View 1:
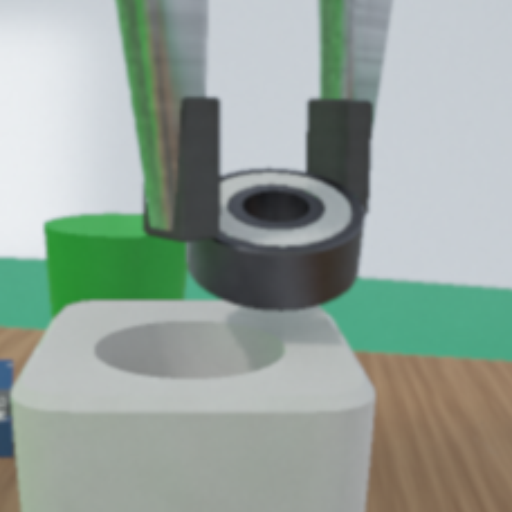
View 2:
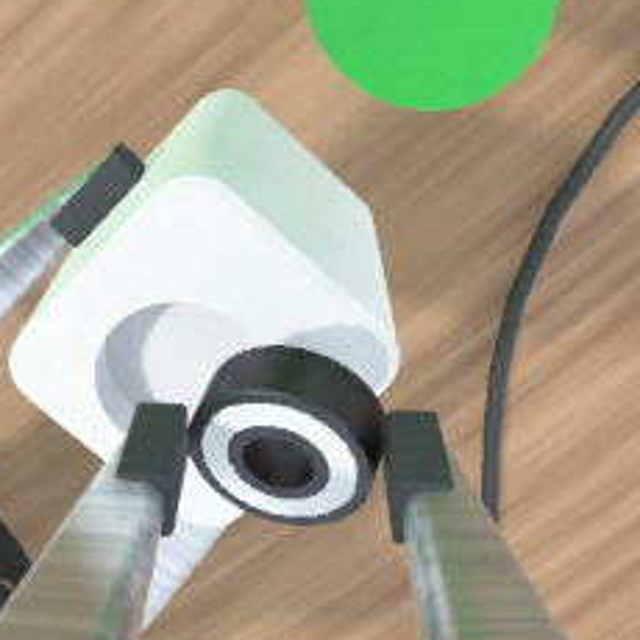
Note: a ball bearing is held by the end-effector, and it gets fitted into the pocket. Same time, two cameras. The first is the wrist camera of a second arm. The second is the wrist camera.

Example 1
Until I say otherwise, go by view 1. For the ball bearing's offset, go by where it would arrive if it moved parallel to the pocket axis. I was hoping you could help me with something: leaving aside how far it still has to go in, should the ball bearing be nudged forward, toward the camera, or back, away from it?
forward
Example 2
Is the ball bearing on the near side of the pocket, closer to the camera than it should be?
No
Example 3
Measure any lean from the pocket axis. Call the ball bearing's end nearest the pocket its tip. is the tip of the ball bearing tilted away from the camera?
yes
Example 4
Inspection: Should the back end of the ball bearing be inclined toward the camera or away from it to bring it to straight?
The back end should be inclined 20.7° away from the camera.
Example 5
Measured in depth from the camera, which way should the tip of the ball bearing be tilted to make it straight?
Toward the camera
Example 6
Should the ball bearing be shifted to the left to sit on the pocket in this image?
Yes
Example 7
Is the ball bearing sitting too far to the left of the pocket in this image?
No
